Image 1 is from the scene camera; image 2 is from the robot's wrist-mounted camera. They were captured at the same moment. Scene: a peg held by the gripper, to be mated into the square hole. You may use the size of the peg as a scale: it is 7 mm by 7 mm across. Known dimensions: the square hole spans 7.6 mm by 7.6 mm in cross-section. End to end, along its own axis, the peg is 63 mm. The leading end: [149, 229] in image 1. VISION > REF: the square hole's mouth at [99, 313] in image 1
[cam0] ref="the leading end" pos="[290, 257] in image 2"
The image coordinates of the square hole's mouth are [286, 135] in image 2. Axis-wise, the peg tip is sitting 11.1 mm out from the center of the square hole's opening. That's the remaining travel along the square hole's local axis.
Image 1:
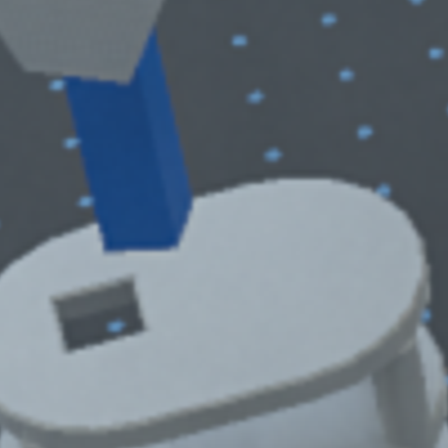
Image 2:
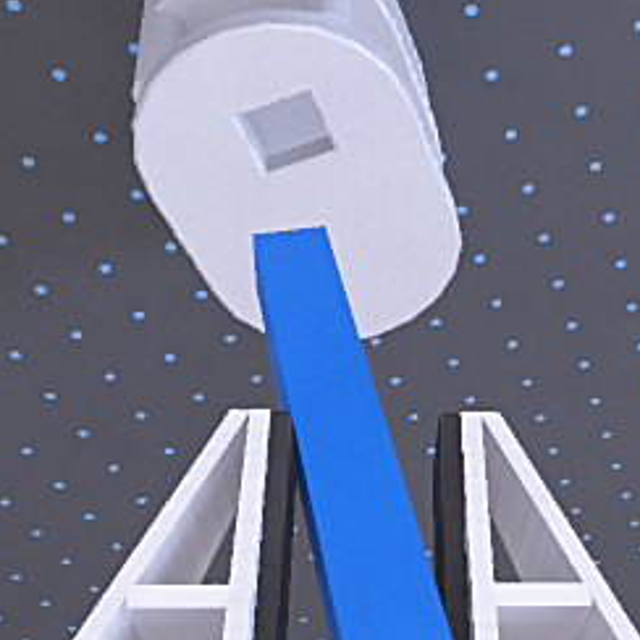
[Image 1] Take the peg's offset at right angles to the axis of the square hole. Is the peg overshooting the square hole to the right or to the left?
right
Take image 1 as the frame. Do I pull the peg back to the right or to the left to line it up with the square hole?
left
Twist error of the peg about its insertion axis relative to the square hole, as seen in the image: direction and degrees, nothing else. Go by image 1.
clockwise 21°
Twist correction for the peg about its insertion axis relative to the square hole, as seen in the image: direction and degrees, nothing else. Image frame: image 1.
counterclockwise 21°
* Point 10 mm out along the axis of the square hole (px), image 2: [290, 196]
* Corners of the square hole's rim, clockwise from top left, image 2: [236, 118], [307, 93], [335, 151], [267, 175]
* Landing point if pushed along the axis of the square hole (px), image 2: [286, 188]
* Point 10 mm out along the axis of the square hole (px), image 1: [81, 237]
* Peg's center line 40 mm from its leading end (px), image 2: [378, 602]
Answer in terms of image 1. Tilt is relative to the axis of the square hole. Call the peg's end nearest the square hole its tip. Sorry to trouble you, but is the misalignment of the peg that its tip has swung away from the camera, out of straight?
No
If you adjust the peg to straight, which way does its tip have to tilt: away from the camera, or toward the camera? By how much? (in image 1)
Away from the camera, 8 degrees
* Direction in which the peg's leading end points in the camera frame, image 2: [-0.26, -0.62, 0.74]
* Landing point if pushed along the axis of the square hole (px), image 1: [168, 314]
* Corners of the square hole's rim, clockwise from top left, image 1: [53, 298], [132, 277], [145, 329], [65, 350]
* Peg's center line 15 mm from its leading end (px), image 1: [119, 98]
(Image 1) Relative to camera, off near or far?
Near
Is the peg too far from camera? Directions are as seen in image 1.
No
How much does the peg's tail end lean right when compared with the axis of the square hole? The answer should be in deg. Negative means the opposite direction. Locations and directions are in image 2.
+7
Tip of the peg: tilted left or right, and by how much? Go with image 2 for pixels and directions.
Left by 7°
